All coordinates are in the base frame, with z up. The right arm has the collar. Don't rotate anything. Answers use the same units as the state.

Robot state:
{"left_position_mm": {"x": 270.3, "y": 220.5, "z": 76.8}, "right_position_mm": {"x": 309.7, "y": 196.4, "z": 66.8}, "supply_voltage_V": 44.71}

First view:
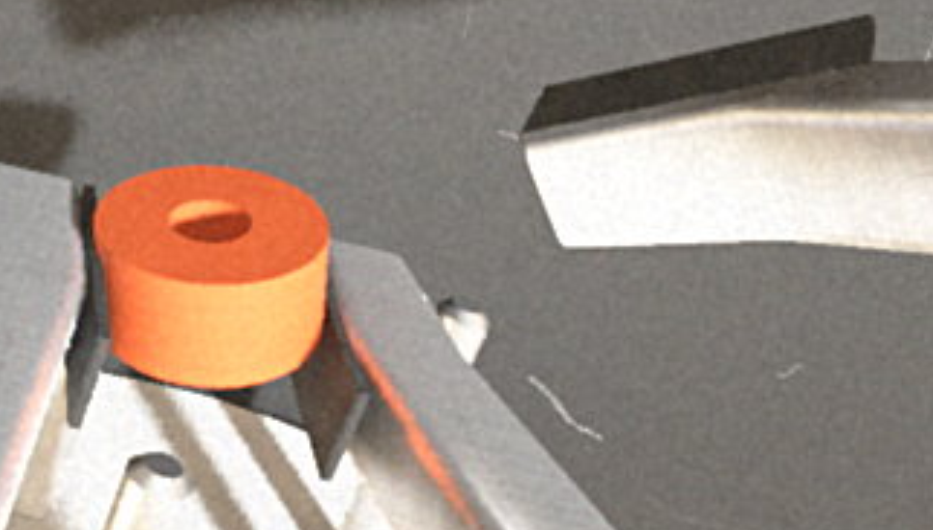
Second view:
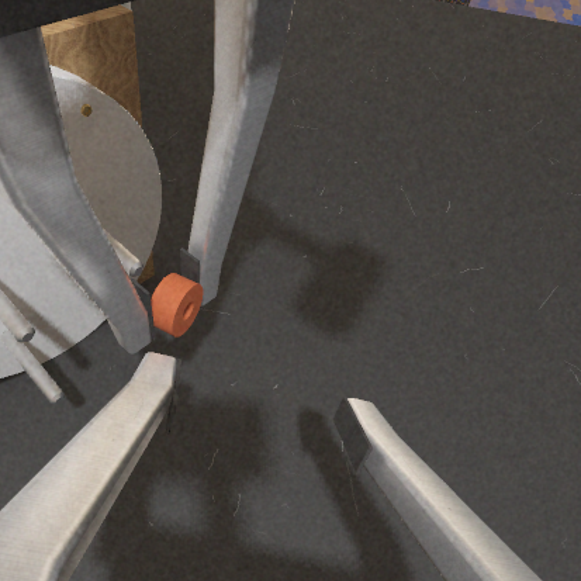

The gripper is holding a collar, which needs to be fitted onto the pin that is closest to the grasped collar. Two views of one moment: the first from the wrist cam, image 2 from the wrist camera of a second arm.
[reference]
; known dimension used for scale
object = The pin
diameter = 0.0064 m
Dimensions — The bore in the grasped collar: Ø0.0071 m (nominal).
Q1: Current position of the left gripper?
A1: {"x": 270.3, "y": 220.5, "z": 76.8}
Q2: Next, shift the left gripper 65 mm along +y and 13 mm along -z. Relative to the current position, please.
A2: {"x": 0.0, "y": 65.0, "z": -13.0}
